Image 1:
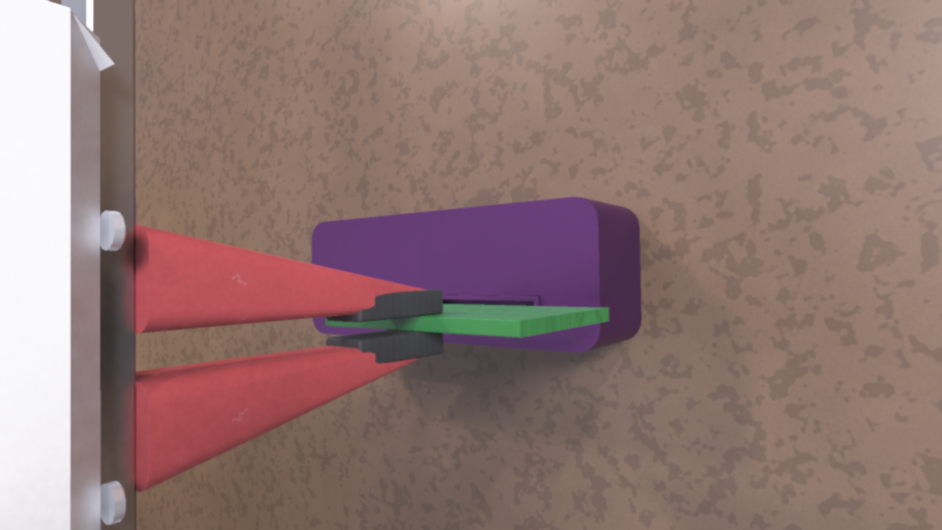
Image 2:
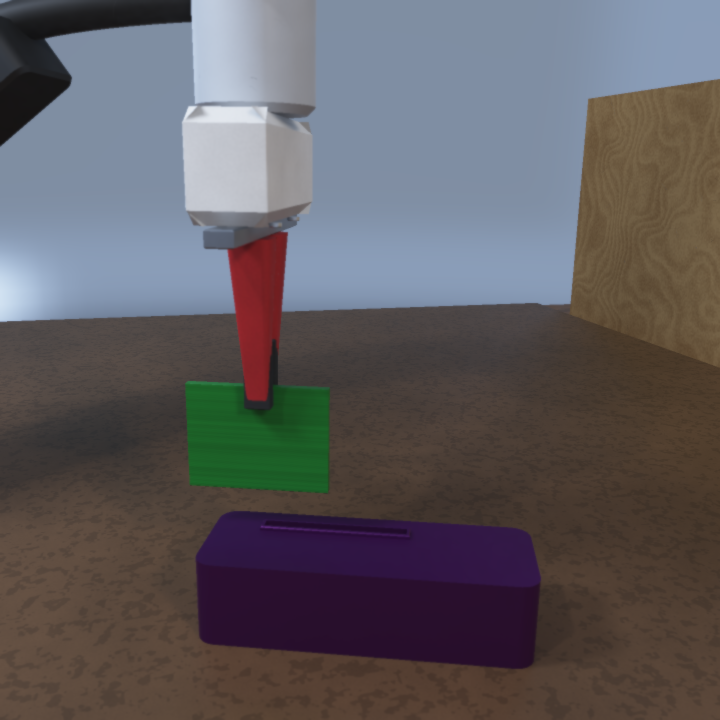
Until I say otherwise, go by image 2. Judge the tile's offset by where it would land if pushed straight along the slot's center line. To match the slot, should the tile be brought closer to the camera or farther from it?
Closer
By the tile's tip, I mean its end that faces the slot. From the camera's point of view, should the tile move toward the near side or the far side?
Toward the near side.
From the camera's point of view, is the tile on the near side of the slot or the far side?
The far side.
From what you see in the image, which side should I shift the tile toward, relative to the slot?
The right
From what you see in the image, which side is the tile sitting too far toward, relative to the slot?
The left
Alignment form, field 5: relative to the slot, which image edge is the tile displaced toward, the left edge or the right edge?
Left edge
